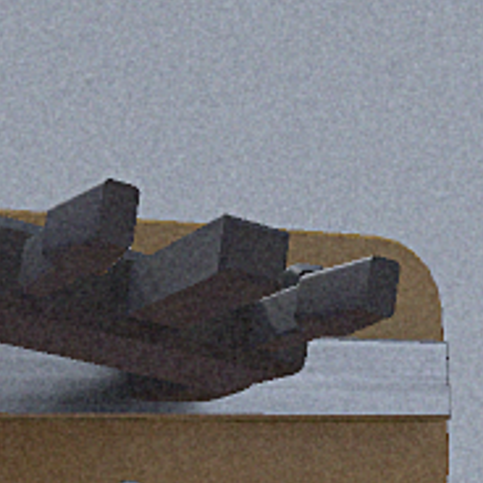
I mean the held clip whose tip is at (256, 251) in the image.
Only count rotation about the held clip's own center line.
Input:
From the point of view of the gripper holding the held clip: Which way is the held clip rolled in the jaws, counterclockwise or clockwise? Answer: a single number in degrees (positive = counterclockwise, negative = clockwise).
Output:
11.5
